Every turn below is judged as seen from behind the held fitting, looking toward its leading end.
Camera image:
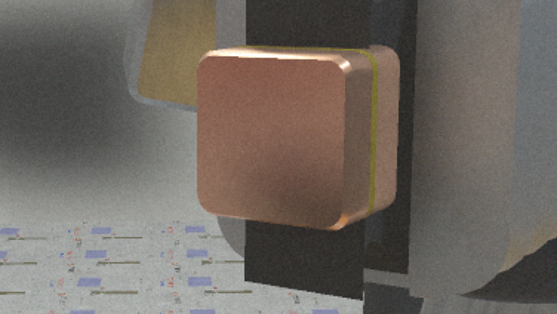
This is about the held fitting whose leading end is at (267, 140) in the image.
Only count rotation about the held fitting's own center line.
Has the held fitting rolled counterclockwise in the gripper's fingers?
No
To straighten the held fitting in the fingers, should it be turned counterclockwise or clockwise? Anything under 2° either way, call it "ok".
Counterclockwise
